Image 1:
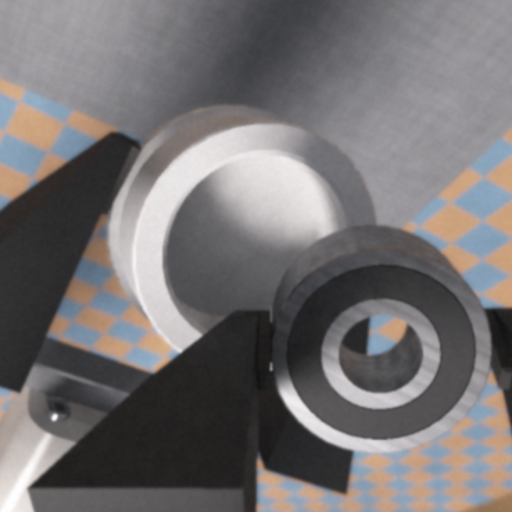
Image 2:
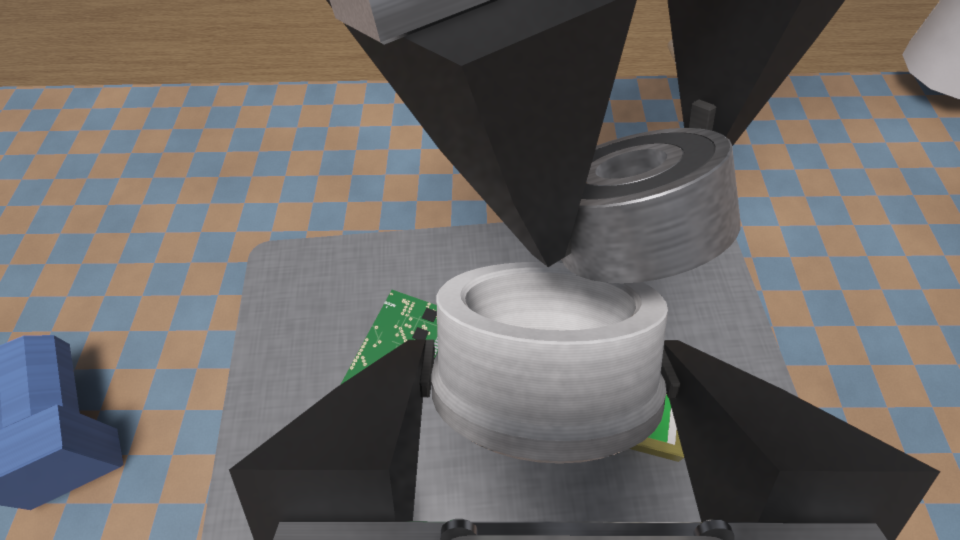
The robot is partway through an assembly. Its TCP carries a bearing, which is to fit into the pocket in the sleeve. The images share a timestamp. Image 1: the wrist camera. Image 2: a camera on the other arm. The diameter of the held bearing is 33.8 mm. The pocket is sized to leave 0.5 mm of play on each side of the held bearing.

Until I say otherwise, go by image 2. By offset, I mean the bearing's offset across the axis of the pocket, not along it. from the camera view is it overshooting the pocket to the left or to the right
to the right
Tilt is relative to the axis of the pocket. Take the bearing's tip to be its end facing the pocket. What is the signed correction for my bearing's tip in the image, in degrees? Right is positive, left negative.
-16°
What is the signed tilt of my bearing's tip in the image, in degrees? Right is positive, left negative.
16°
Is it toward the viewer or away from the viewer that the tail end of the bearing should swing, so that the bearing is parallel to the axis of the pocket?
Away
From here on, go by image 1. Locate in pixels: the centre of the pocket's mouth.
x=262, y=252
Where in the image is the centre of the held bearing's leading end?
x=369, y=320
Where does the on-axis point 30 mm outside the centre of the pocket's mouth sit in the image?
x=332, y=303
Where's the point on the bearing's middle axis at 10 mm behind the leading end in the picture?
x=376, y=342
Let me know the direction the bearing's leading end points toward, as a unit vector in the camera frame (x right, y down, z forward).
[0.05, -0.24, 0.97]
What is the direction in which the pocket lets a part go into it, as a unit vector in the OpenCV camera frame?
[-0.31, -0.22, 0.92]
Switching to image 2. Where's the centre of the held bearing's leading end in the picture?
x=645, y=234
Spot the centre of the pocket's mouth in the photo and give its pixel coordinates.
x=549, y=293
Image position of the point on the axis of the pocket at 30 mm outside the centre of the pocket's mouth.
x=555, y=145
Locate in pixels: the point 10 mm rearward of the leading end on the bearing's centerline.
x=635, y=188
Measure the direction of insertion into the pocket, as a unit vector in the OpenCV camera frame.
[0.00, 0.95, 0.30]
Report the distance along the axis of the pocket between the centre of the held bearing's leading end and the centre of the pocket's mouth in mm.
13.1 mm
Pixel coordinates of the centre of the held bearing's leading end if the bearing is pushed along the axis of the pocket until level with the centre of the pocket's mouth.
x=638, y=297
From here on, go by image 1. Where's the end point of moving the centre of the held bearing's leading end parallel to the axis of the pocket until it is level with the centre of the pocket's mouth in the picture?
x=337, y=297
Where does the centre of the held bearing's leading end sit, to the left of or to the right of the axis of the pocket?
Right
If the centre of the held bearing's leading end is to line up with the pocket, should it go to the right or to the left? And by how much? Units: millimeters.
Left, 15.0 mm
